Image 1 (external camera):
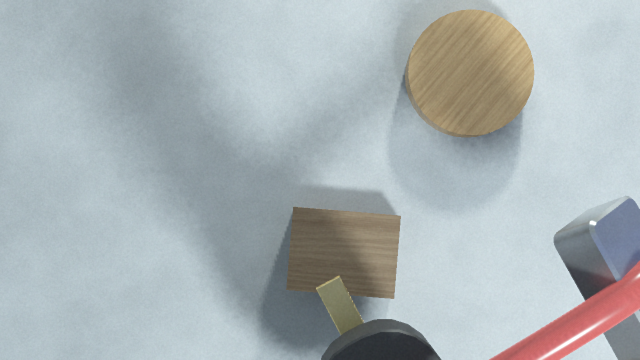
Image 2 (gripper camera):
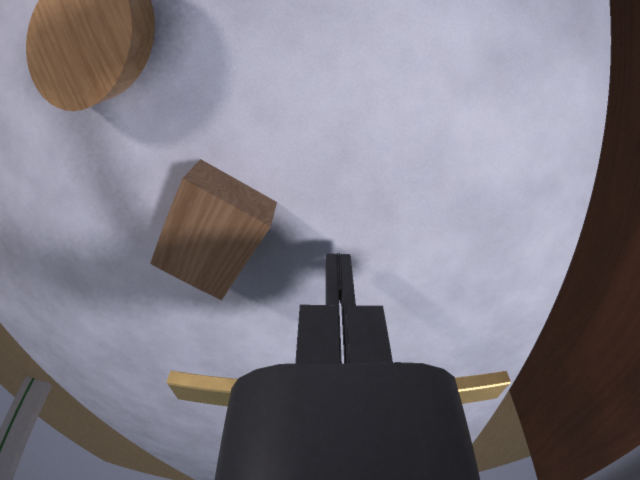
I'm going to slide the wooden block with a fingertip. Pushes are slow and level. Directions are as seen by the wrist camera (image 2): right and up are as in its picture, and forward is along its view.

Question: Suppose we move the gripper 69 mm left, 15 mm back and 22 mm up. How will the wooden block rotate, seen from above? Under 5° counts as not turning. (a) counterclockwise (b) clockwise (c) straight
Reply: a

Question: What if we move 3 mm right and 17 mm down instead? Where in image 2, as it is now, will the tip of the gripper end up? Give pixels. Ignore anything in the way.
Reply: (343, 291)

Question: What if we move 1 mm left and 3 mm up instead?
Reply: (336, 254)
